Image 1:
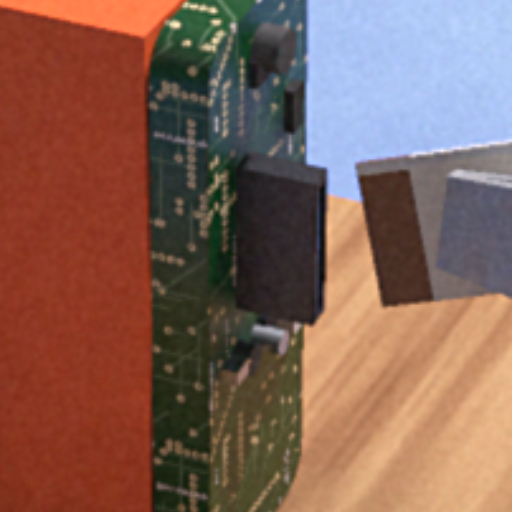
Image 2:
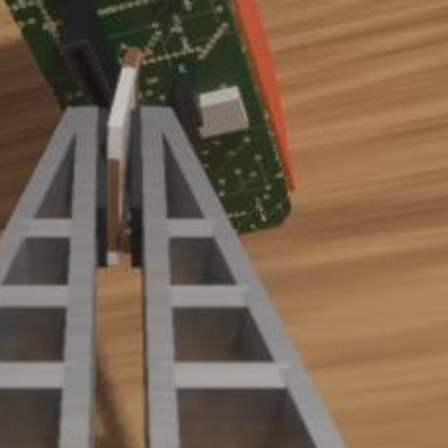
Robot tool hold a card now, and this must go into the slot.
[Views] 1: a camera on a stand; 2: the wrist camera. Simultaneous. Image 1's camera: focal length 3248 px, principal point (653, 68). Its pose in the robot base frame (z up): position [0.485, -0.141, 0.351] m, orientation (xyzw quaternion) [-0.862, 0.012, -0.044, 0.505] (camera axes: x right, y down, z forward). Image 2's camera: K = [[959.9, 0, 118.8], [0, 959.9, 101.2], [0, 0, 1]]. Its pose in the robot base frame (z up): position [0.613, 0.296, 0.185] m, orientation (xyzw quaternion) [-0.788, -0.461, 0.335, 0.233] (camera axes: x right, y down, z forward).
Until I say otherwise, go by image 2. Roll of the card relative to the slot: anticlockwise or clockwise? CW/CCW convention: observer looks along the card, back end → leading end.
clockwise

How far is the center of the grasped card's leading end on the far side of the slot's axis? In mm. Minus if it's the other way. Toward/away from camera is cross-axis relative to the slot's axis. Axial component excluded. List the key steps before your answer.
Image 2: leading end at (132, 109), slot at (98, 96)
Image 1: leading end at (370, 234), slot at (321, 248)
Let g be the gap along the axis, d the offset away from image 2's camera, and s the offset to the right in image 2
s ≈ 6.3 mm
In image 2 it looks 2.2 mm out along the axis: 0.7 g + 0.72 d - 0.02 s = 2.2
In image 1 it looks -4.0 mm across the axis (down is positive): 0.96 d - 0.28 s = -4.0
Solving: g = 5.7 mm, d = -2.3 mm
=> -2.3

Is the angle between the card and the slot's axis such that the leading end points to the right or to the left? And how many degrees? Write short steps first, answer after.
Leading end at (132, 109)
30 mm back along its center line: (115, 190)
If it were straight, that would be at (135, 243)
The difference has a component of 20.4 px to the left
At about 6.45 px/mm, that's 20.4 / 6.45 = 3.2 mm
Its back end leans asin(3.2 / 30) = 6° that way, so its leading end points to the right
=> 6 deg right

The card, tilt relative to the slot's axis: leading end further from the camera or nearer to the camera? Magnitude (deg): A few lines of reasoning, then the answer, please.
Leading end at (132, 109)
30 mm back along its center line: (115, 190)
If it were straight, that would be at (135, 243)
The difference has a component of 42.1 px nearer to the camera
At about 4.06 px/mm, that's 42.1 / 4.06 = 10.4 mm
Its back end leans asin(10.4 / 30) = 20° that way, so its leading end points further from the camera
=> 20 deg further

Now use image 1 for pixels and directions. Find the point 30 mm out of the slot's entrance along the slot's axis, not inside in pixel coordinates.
(496, 289)

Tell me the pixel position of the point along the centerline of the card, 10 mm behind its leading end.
(424, 227)

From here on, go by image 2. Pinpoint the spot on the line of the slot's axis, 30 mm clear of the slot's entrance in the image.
(96, 223)

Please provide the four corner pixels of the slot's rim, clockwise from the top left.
(69, 51), (82, 48), (124, 137), (112, 140)

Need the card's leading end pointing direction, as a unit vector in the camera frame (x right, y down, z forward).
[0.10, -0.41, 0.91]

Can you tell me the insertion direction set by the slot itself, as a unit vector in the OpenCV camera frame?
[-0.01, -0.70, 0.71]

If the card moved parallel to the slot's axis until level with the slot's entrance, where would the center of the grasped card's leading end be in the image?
(132, 87)

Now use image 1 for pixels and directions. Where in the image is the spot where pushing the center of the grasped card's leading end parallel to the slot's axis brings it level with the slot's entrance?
(337, 227)

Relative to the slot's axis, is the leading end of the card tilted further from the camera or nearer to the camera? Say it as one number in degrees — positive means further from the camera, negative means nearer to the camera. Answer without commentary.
12

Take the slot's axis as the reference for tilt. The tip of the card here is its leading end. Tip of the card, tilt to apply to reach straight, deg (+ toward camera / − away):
12°
